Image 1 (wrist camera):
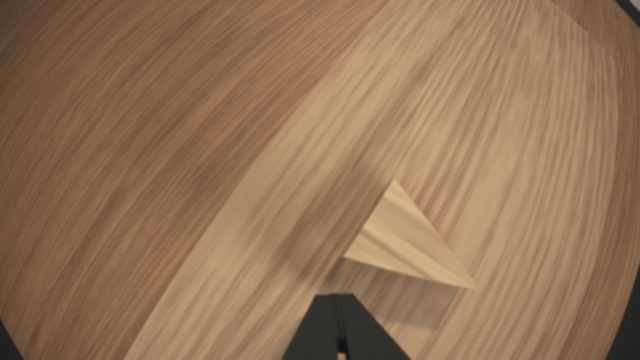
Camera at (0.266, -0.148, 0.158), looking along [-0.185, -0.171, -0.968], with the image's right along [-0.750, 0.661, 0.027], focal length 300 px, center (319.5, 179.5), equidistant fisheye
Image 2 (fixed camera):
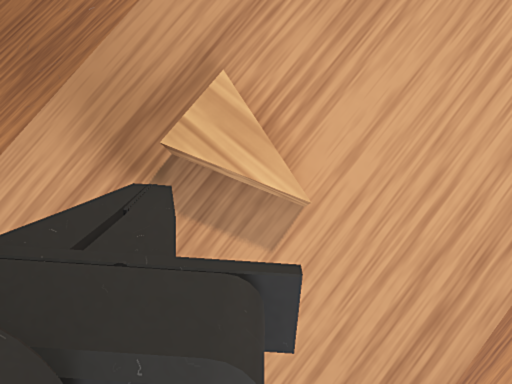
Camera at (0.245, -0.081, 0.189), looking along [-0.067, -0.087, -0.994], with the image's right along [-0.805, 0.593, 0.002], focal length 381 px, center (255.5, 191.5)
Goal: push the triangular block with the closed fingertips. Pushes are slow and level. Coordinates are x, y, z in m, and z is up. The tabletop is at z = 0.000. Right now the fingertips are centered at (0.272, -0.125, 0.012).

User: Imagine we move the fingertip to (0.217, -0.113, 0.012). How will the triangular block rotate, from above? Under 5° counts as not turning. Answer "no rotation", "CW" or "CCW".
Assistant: CCW

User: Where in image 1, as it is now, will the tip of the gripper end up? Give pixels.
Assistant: (430, 241)

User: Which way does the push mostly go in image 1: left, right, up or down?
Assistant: right

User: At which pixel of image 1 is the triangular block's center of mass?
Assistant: (402, 244)

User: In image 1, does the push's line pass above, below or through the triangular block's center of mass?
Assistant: Below it
